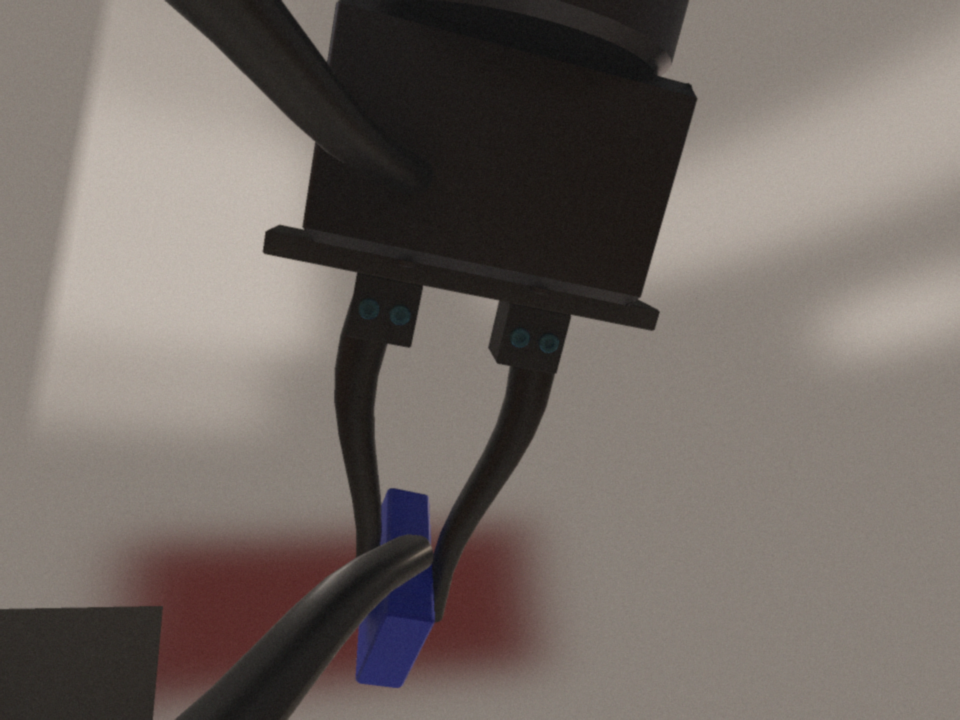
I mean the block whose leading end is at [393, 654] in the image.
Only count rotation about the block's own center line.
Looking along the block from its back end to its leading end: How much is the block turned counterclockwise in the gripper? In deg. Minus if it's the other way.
6

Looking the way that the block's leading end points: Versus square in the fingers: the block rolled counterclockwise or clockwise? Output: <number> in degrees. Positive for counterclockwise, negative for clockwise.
6

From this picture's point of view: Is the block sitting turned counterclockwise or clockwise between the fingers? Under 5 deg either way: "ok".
clockwise

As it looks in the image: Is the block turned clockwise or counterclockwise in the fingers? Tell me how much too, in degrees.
clockwise, 6 deg
